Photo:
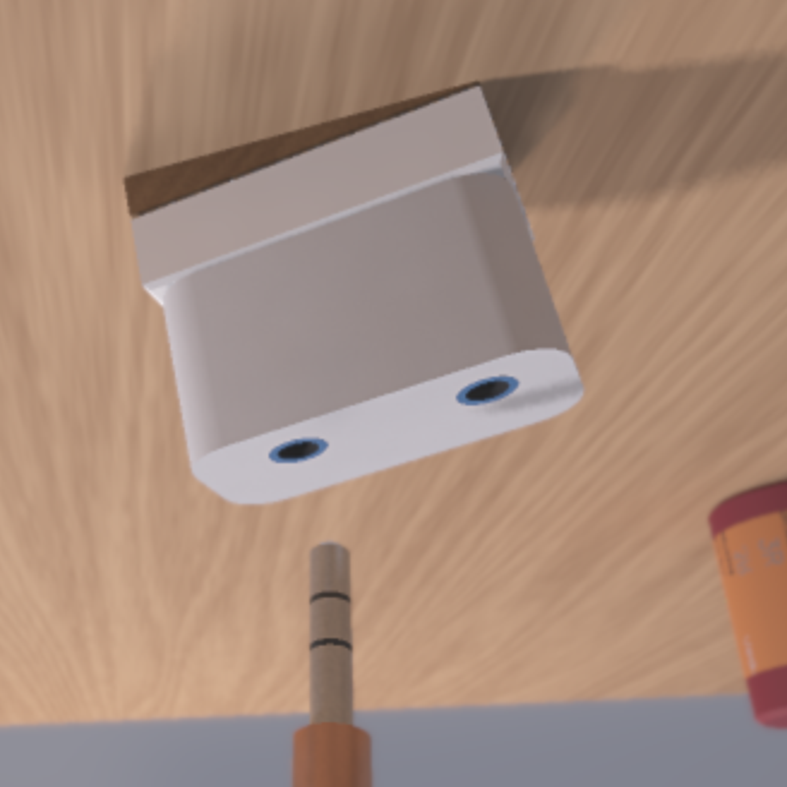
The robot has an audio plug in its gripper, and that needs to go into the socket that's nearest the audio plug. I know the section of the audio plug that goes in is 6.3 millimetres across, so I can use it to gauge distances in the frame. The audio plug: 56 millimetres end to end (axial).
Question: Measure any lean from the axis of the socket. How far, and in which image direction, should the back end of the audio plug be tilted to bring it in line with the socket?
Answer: 11° to the right
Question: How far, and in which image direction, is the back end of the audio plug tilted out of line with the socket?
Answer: 11° to the left
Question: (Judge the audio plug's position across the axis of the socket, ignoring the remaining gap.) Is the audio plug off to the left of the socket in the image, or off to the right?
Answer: It's off to the right.
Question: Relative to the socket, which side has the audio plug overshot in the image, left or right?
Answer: Right
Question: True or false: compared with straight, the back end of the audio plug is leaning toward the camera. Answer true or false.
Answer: true
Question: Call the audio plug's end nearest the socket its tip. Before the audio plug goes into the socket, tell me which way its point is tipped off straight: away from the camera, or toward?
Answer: Away
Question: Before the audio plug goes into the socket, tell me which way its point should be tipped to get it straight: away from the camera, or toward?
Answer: Toward
